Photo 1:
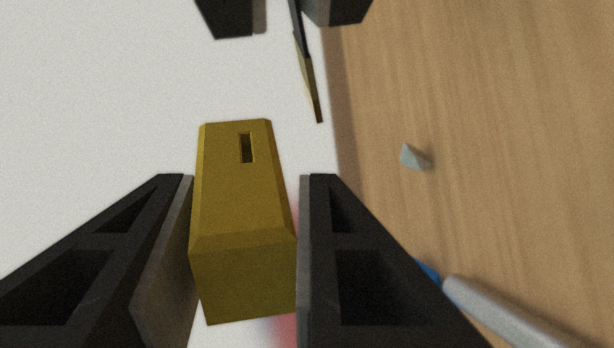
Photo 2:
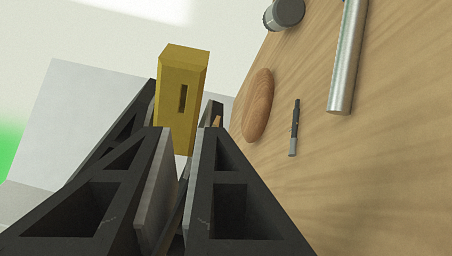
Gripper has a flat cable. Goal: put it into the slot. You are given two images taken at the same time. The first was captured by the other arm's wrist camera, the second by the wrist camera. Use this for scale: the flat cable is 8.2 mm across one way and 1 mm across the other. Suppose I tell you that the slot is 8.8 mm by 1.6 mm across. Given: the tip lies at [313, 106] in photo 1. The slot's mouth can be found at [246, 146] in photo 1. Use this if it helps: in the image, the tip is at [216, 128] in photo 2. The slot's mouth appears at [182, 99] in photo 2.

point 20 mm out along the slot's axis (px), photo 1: [231, 13]
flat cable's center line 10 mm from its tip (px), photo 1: [301, 43]
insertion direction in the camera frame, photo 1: [0.00, 0.80, 0.60]
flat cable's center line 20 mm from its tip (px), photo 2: [192, 182]
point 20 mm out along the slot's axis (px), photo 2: [170, 138]
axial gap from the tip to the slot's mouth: 7.3 mm
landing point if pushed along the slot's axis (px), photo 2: [217, 115]
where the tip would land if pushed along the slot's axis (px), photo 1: [313, 149]
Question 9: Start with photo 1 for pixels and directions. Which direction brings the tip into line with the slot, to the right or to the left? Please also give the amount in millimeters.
10.6 mm left
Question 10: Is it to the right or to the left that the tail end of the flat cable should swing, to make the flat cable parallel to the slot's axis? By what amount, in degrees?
11° right
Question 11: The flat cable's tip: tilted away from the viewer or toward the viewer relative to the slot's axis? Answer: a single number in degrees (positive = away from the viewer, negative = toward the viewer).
8
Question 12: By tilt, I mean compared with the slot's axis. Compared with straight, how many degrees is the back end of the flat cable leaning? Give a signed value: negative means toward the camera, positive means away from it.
-8°
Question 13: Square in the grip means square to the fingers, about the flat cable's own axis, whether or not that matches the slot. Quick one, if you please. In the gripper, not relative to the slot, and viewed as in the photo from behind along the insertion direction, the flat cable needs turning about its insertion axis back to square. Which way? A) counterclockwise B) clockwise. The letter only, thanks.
A
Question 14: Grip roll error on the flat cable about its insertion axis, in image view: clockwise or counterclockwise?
clockwise
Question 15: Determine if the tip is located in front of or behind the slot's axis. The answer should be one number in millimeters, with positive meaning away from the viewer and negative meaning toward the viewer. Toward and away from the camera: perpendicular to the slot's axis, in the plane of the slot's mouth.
-1.8
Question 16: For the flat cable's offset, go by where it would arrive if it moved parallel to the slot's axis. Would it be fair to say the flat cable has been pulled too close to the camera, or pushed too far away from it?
pulled
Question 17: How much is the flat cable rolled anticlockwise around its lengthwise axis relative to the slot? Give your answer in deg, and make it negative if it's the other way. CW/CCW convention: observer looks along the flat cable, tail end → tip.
1
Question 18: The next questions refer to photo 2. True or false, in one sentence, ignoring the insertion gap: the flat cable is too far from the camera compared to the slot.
True, it is too far from the camera.
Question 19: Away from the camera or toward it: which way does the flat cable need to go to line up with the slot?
toward
